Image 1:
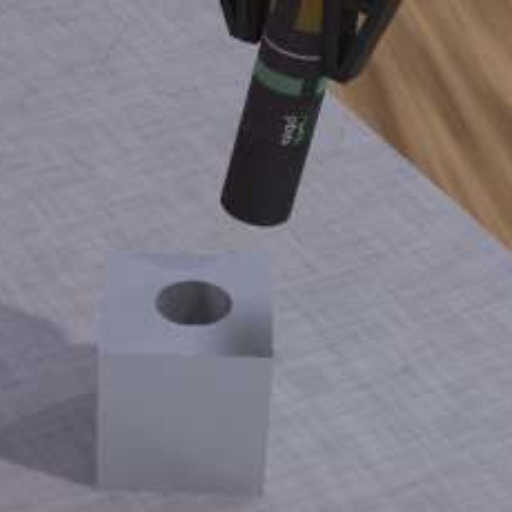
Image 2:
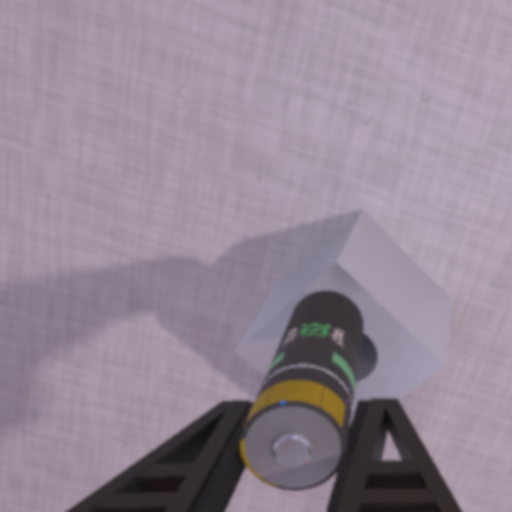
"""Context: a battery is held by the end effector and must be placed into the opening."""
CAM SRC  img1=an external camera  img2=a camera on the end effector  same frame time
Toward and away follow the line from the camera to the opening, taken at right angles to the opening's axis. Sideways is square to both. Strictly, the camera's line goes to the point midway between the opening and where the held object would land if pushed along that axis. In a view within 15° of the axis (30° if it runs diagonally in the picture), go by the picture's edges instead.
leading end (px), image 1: (255, 207)
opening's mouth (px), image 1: (193, 302)
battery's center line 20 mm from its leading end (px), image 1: (278, 120)
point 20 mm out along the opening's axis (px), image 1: (197, 218)
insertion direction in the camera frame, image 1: [0.03, 0.75, 0.66]
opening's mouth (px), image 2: (344, 354)
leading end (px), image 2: (327, 323)
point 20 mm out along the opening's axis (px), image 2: (326, 403)
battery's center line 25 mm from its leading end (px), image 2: (313, 374)
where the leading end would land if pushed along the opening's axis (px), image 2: (342, 291)
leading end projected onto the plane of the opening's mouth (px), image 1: (251, 271)

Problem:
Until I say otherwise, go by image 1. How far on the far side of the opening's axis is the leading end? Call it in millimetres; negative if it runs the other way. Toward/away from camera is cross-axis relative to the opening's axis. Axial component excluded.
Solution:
+11.8

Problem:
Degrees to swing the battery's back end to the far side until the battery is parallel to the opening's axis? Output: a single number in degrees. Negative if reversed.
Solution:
-1

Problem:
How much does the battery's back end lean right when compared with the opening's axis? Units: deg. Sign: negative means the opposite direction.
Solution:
+10

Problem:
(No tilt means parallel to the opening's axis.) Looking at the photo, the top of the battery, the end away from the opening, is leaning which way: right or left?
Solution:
right

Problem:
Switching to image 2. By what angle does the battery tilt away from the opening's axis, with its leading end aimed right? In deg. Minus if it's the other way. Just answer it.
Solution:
-3

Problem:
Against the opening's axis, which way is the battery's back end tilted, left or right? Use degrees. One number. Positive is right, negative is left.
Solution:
+3

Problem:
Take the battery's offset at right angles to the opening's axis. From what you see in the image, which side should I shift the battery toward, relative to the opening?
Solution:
The right
